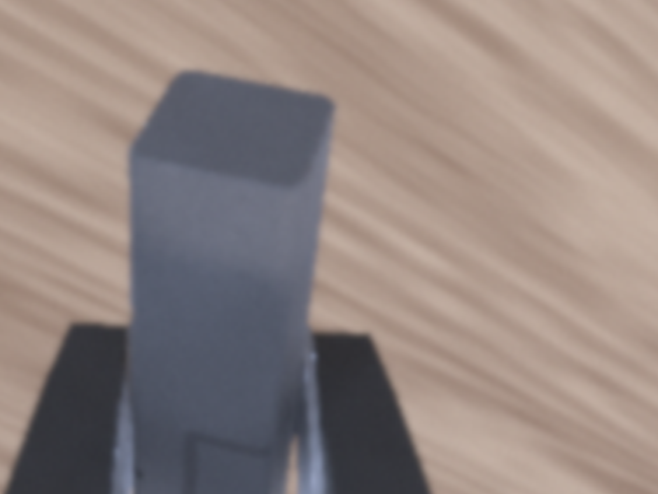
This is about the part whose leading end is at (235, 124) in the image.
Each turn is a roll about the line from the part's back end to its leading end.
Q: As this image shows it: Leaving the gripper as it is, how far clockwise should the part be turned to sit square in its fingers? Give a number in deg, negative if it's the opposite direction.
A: -16

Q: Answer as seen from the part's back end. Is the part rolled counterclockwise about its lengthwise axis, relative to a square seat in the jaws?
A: Yes

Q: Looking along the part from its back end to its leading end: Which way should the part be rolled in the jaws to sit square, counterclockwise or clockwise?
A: Clockwise

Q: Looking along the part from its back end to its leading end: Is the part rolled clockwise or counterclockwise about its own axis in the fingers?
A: Counterclockwise
